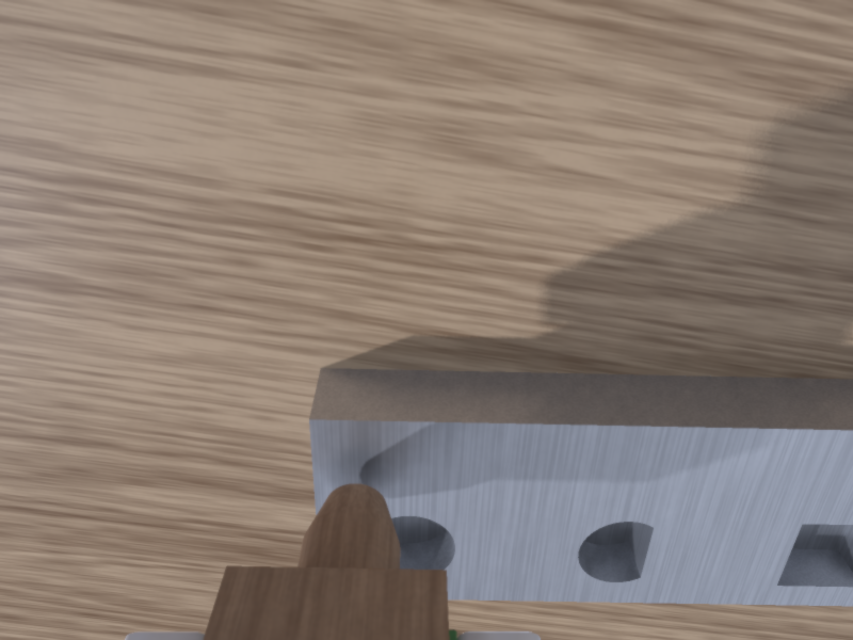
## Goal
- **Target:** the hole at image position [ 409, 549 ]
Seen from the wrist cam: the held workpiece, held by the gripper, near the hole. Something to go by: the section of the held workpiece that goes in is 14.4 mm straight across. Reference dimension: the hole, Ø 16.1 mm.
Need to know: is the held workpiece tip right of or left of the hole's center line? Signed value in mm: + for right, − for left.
-9

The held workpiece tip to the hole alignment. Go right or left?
right

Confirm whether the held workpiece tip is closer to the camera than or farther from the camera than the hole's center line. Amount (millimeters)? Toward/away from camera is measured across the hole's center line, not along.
closer, 14 mm

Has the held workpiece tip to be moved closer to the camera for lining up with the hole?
no

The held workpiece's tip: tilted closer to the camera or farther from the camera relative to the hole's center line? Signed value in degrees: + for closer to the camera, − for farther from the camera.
-2

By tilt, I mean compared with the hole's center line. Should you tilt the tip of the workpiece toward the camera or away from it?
toward
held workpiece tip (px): (356, 507)
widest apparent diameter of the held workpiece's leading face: 61 px
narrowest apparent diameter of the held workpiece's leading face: 46 px
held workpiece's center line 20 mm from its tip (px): (343, 614)
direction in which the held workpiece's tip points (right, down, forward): [0.00, -0.47, 0.88]
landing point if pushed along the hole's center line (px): (358, 486)
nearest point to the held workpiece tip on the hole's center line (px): (408, 571)
